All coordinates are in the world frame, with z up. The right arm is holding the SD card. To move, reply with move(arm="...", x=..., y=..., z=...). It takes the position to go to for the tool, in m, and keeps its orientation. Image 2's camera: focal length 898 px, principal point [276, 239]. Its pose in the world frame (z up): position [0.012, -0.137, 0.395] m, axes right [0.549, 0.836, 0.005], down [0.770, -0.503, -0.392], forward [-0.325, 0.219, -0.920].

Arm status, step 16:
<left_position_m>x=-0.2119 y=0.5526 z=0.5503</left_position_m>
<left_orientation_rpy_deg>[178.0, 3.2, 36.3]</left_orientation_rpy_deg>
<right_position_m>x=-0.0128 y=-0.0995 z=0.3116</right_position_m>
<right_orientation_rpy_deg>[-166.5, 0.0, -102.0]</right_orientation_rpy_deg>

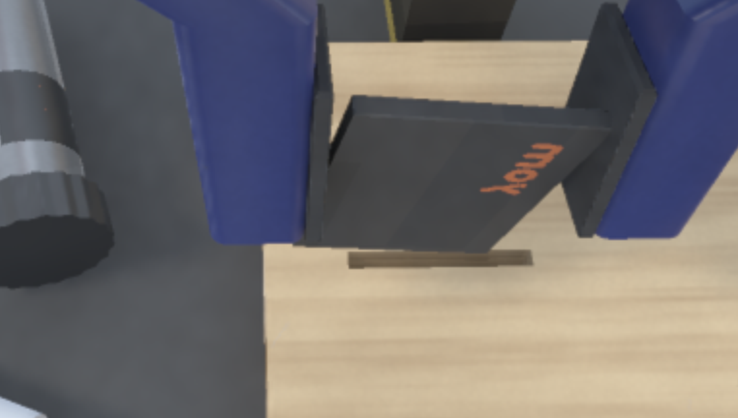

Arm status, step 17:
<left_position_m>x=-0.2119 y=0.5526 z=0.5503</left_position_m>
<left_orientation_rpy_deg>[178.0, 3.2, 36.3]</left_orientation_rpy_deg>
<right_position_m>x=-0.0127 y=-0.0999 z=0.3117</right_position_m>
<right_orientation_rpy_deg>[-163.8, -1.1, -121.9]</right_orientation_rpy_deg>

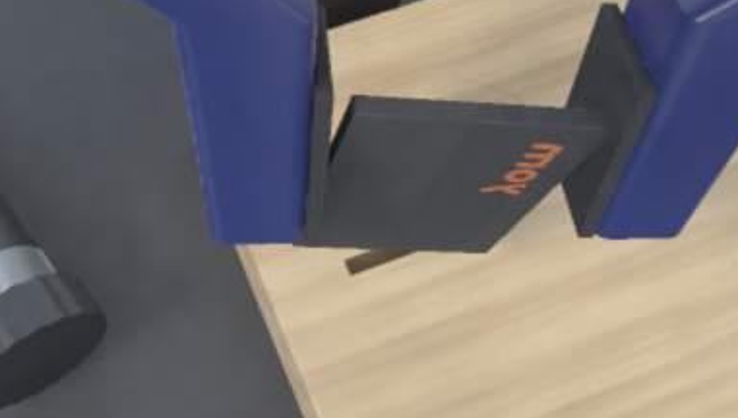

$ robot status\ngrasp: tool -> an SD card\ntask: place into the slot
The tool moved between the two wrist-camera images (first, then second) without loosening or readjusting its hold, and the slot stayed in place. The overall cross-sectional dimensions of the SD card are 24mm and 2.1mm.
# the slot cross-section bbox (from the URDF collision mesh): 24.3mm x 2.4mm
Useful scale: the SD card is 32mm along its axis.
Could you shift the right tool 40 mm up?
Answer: move(arm="right", x=-0.0127, y=-0.0999, z=0.3517)

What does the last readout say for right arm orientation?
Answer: [-163.8, -1.1, -121.9]
